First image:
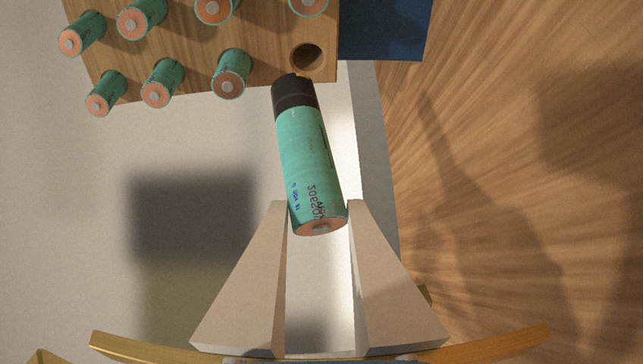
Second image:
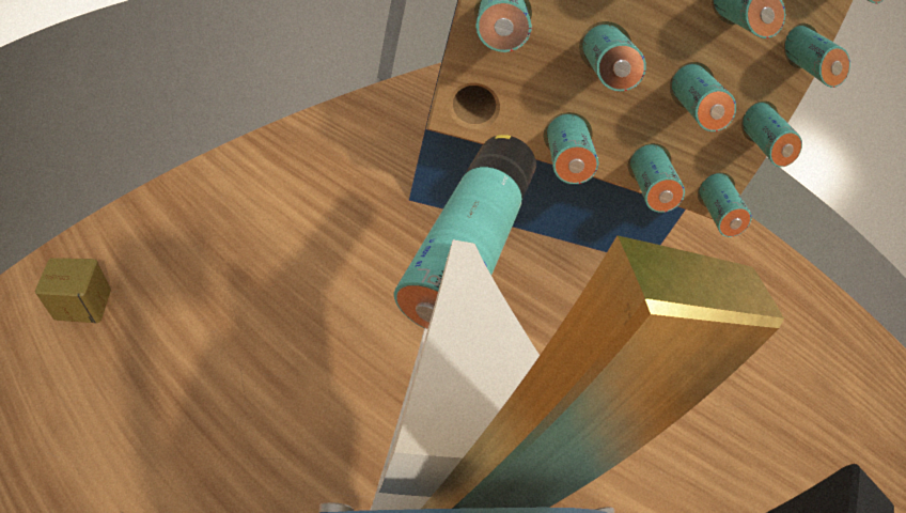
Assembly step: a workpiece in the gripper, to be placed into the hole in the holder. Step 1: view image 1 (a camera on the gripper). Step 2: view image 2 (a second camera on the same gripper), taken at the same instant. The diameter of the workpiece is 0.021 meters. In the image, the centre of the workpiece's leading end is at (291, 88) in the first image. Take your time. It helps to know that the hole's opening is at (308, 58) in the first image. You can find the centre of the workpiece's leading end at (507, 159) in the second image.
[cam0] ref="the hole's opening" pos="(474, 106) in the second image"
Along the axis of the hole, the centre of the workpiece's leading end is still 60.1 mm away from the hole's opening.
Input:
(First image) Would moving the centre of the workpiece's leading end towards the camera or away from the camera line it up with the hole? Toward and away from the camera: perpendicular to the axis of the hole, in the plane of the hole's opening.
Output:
Away
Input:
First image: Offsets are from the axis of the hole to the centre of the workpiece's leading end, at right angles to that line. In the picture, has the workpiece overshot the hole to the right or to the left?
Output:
It has overshot to the left.
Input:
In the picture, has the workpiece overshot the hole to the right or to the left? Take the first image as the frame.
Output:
It has overshot to the left.
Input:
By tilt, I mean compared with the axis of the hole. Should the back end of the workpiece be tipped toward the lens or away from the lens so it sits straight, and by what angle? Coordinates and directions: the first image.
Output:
Toward the lens, 15°
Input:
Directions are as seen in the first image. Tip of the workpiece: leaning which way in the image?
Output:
Left
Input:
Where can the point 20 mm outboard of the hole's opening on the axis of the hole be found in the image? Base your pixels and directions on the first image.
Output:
(309, 72)
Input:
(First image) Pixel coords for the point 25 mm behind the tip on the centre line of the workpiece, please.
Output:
(300, 128)
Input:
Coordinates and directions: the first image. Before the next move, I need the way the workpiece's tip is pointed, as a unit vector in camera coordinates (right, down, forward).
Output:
[-0.20, -0.87, 0.45]
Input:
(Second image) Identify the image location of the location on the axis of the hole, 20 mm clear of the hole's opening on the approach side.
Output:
(471, 124)
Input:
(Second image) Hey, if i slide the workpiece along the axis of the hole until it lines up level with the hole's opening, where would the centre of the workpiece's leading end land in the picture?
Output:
(506, 96)
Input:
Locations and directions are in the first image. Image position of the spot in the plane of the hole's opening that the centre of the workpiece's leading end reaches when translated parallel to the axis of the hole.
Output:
(292, 41)
